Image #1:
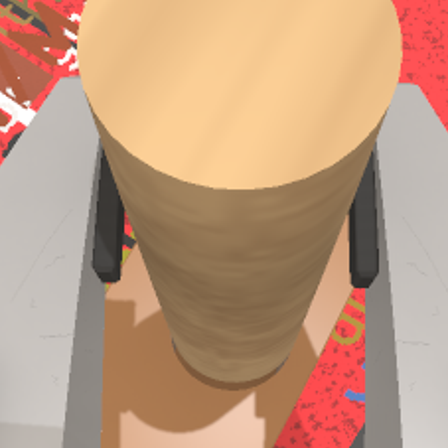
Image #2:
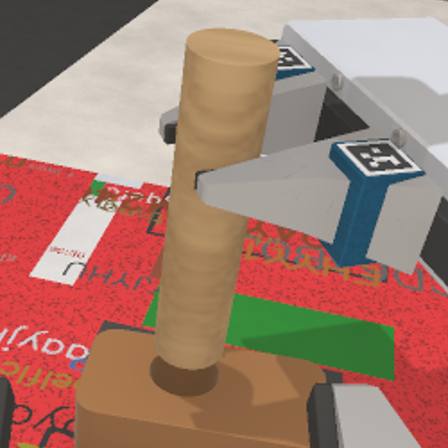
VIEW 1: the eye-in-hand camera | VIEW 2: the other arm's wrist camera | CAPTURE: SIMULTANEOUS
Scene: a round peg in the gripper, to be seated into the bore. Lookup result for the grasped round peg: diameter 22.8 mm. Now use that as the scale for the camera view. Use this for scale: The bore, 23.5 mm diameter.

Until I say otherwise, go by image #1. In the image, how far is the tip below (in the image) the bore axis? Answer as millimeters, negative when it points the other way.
0.1

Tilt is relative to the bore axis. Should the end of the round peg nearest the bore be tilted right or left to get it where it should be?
left

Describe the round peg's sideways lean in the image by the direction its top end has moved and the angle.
Left, 2°
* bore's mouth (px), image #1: (232, 330)
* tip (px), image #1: (234, 319)
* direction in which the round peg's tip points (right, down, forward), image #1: [-0.02, 0.52, 0.86]
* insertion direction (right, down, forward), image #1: [-0.06, 0.51, 0.86]
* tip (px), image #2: (188, 344)
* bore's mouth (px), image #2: (184, 372)
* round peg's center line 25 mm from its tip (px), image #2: (197, 283)
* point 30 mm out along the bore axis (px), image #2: (194, 300)
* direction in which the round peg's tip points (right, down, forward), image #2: [-0.10, 0.74, 0.66]
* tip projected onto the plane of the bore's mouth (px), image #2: (184, 372)
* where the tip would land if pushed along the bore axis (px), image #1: (232, 330)
